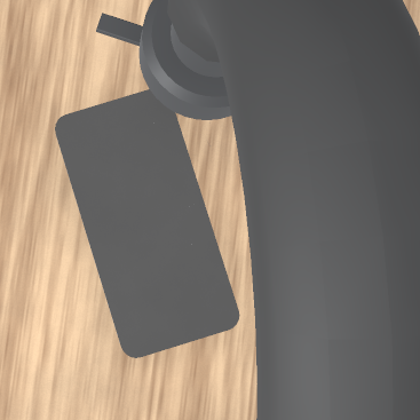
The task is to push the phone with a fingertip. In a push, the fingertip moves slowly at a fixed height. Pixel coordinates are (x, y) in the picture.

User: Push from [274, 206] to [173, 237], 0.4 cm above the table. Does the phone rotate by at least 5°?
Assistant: Yes
